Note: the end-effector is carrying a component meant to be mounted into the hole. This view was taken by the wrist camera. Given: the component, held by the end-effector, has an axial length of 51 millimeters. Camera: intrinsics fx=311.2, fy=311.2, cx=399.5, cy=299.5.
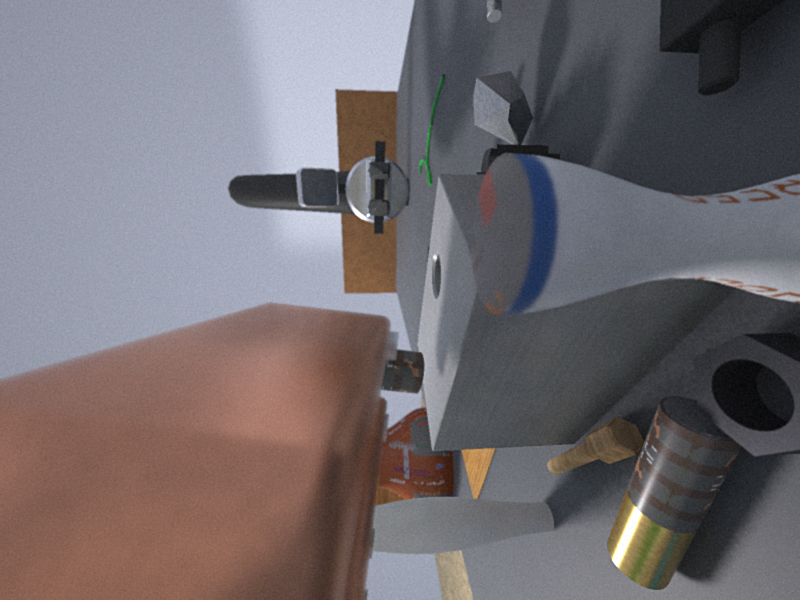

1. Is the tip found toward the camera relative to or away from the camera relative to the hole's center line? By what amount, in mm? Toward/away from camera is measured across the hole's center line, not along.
4.0 mm away

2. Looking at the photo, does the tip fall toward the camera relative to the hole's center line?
no

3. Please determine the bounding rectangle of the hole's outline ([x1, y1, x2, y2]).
[432, 253, 440, 296]

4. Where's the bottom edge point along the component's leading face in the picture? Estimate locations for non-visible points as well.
(417, 393)

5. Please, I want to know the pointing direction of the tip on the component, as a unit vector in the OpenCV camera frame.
[0.98, 0.14, 0.14]

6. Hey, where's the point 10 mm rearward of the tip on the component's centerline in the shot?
(391, 369)

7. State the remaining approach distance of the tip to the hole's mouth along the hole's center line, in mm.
6.1 mm

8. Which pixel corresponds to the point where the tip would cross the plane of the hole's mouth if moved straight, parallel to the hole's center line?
(436, 372)

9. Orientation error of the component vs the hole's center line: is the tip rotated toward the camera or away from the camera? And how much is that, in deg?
5 degrees away

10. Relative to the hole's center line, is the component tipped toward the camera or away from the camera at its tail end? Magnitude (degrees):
5 degrees toward

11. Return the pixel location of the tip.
(419, 372)

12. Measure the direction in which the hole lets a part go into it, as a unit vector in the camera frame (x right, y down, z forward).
[1.00, -0.01, 0.07]

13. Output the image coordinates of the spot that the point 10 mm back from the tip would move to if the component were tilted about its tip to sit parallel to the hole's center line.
(391, 373)

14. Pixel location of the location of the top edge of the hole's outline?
(435, 254)

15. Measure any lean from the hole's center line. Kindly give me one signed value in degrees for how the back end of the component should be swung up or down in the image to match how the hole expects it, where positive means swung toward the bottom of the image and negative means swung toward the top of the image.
+9°

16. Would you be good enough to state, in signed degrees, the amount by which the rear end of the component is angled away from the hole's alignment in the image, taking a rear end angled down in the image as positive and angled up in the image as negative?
-9°

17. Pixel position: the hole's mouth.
(436, 275)
